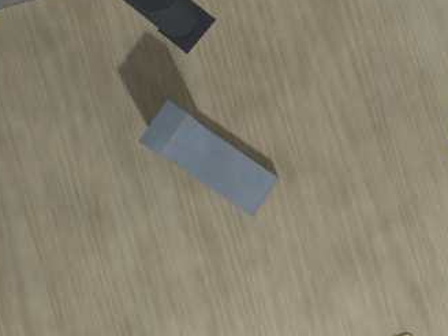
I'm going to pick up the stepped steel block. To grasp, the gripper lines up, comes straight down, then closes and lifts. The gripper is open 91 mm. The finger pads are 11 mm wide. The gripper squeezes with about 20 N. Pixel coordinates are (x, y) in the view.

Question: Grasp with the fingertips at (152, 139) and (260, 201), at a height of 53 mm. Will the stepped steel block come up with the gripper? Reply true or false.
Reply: false
